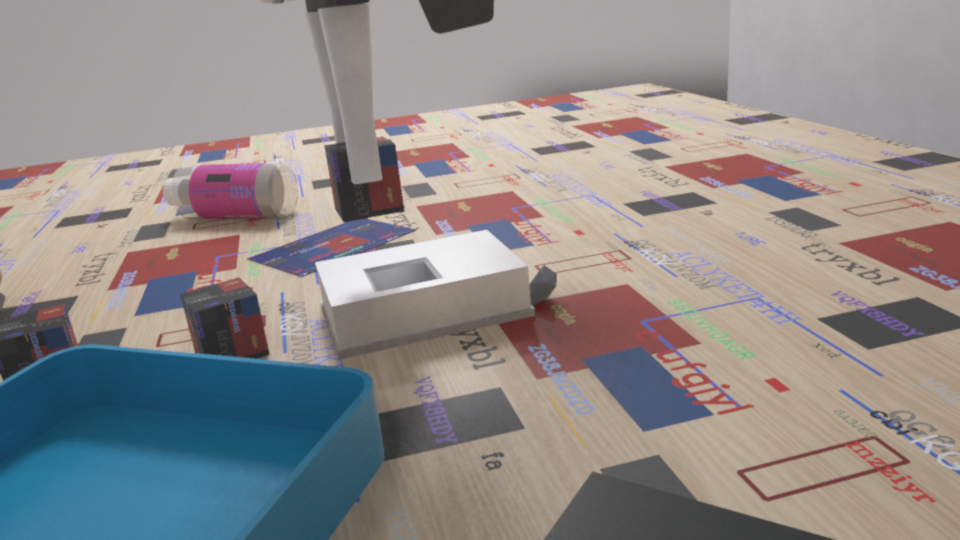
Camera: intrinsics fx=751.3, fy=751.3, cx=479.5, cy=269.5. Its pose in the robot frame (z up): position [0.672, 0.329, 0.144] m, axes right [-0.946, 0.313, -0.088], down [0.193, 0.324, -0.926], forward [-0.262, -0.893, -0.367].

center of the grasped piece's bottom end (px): [369, 210]
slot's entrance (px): [401, 273]
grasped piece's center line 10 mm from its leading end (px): [365, 187]
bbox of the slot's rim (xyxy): [366, 258, 438, 290]
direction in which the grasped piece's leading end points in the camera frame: [0.10, 0.94, 0.33]
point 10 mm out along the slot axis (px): [399, 252]
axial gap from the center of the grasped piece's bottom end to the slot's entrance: 30.0 mm
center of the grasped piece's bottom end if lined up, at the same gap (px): [393, 208]
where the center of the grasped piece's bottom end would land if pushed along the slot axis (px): [378, 275]
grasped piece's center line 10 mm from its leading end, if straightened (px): [365, 187]
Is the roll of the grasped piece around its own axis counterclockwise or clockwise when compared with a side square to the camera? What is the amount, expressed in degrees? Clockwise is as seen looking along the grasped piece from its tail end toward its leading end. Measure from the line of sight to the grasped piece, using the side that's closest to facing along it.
counterclockwise, 8 deg
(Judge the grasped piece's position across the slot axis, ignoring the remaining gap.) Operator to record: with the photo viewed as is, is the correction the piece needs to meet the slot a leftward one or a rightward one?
Rightward
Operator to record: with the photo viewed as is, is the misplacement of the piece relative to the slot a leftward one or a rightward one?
Leftward
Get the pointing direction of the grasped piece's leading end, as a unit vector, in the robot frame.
[0.00, 0.05, -1.00]
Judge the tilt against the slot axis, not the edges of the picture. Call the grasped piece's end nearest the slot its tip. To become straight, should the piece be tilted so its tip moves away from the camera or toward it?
It should be tilted so its tip moves away from the camera.
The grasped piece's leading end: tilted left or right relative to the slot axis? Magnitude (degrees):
0 deg
